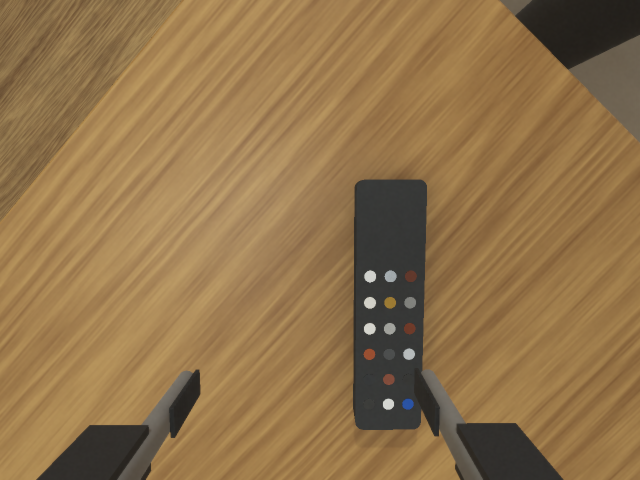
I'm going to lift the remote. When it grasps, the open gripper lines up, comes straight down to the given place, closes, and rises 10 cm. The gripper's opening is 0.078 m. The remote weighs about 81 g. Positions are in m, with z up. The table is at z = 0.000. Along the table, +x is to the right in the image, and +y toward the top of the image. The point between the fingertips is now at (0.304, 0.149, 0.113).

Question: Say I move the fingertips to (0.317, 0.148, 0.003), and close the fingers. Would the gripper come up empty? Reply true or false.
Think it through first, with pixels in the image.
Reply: Open fingertips: (271, 302) and (394, 302)
Their height above the table: 0.003 m
Way in: a finger hits the remote at (400, 315).
Answer: true
